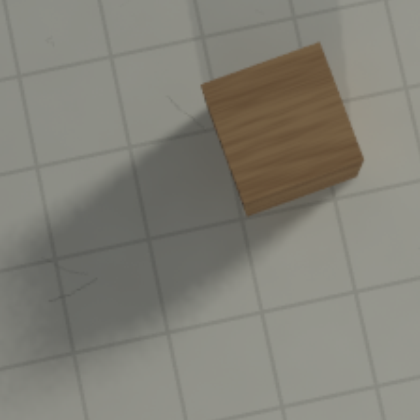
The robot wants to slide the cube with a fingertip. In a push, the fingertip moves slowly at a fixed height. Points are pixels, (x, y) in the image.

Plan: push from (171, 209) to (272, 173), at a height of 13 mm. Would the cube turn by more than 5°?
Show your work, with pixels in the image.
In the image, it goes mostly right.
The center of mass is at (281, 132). Projected to the push's height, it's at (281, 137).
The push's line passes below the center of mass.
Pushing right, below the center of mass, turns it counterclockwise.
Answer: Yes
